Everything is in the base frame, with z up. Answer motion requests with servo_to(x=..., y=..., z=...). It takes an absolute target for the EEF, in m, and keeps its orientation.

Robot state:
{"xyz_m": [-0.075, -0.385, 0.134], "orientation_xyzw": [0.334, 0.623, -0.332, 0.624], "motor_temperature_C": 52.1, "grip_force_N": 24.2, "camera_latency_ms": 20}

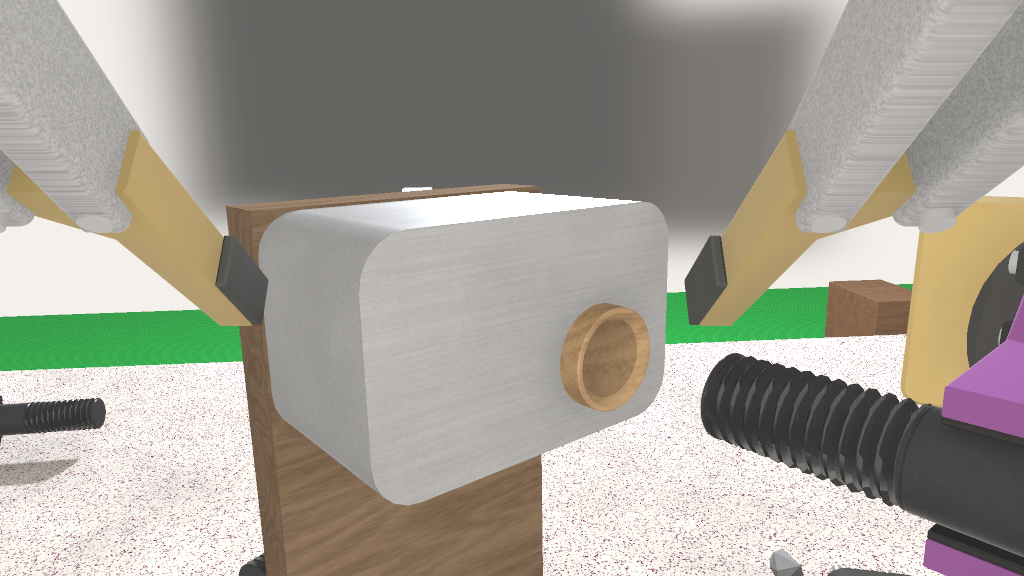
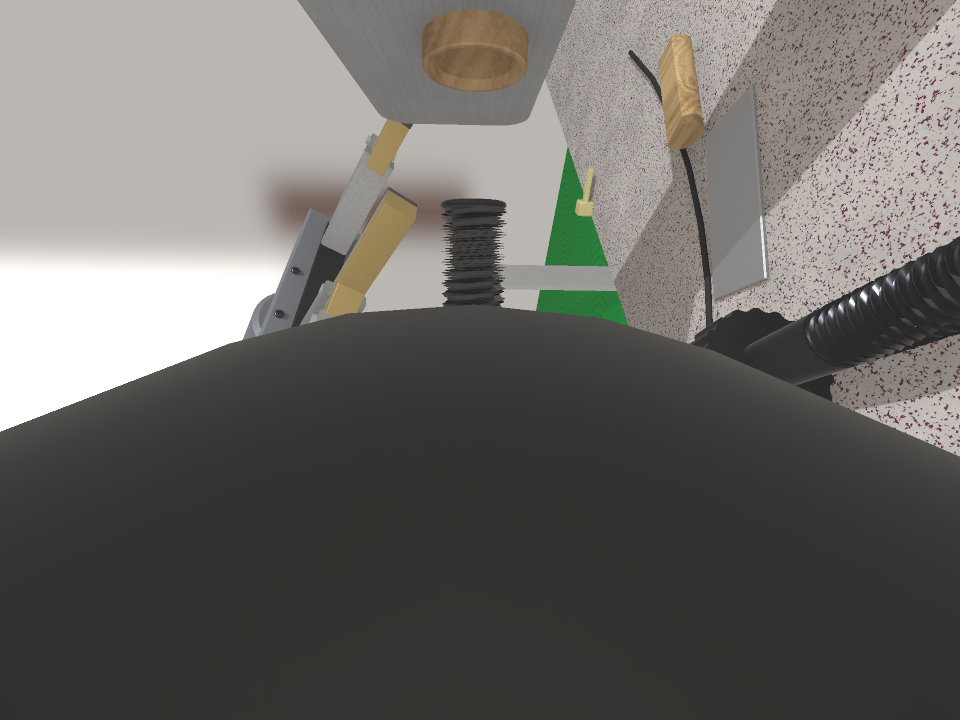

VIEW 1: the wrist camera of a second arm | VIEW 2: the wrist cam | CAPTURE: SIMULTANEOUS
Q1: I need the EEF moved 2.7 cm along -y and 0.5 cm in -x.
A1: servo_to(x=-0.080, y=-0.412, z=0.134)
